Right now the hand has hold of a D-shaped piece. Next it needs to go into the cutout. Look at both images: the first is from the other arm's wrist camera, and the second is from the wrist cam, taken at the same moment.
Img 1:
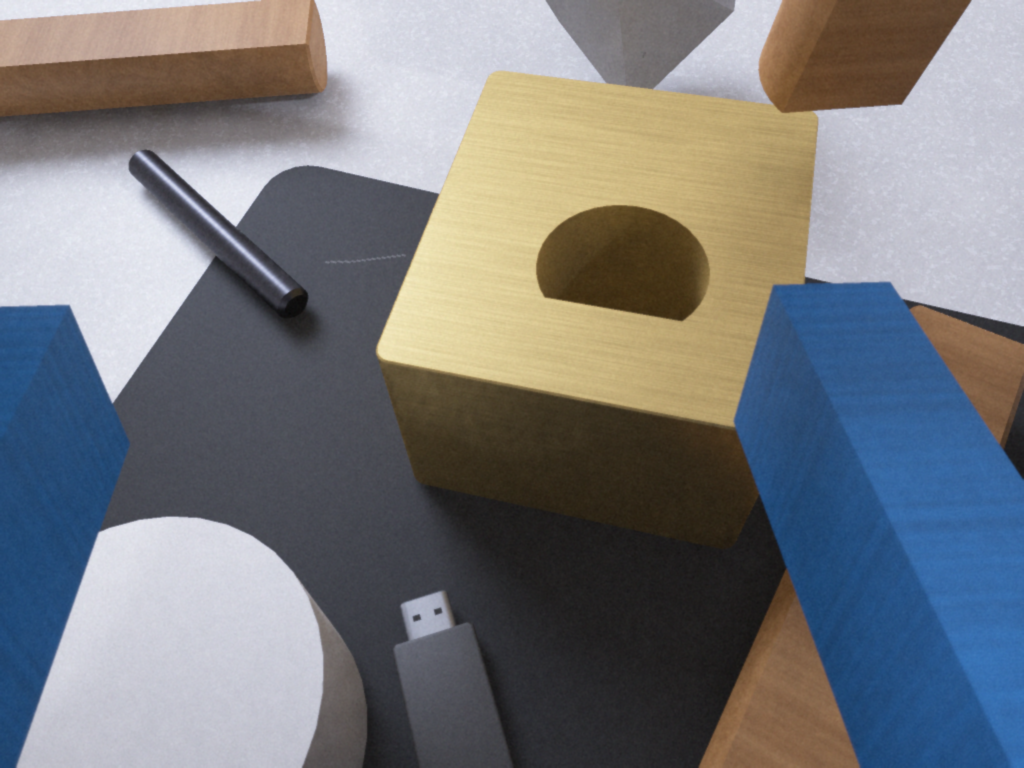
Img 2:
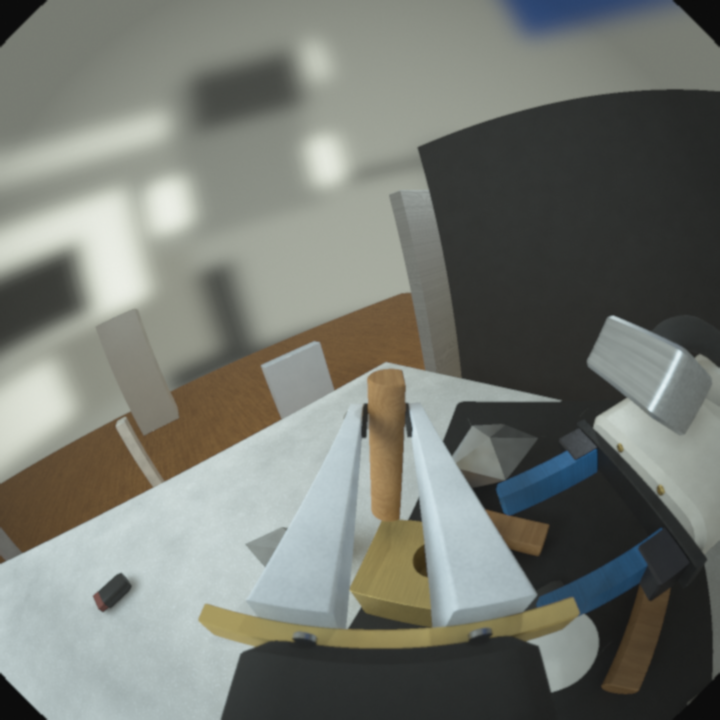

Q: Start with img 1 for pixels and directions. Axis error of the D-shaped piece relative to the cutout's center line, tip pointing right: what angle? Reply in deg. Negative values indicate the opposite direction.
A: -7

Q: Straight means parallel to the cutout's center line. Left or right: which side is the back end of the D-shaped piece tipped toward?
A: Right

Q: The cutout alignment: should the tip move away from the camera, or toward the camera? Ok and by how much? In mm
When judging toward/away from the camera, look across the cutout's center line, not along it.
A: Toward, 37 mm

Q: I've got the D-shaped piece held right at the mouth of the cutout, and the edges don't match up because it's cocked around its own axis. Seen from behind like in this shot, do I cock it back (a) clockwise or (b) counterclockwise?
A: a

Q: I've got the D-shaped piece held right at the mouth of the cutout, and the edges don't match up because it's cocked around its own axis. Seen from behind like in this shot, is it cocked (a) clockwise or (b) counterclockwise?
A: b

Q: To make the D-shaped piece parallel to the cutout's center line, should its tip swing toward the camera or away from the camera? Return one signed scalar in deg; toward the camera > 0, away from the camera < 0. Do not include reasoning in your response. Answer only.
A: 9

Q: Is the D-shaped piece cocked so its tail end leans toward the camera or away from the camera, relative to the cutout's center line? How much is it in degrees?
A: Toward, 9 degrees
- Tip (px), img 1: [830, 78]
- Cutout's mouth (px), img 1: [622, 267]
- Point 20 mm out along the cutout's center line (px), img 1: [632, 170]
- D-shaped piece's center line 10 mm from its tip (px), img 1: [855, 30]
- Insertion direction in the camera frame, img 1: [0.05, 0.54, 0.84]
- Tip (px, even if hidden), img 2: [389, 509]
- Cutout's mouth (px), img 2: [434, 558]
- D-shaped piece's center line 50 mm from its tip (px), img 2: [390, 449]
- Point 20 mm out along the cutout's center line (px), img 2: [432, 542]
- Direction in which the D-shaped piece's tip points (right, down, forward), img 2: [0.04, 0.95, 0.32]
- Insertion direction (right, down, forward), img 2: [0.23, 0.91, 0.34]
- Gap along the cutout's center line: 11 mm
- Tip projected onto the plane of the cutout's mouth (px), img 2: [391, 519]
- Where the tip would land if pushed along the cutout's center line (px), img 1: [811, 135]

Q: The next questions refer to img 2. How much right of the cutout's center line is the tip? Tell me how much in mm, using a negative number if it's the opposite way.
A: -21

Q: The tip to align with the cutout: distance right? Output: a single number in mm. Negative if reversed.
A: 21

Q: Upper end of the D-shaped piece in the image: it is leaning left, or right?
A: right

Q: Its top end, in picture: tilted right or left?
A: right
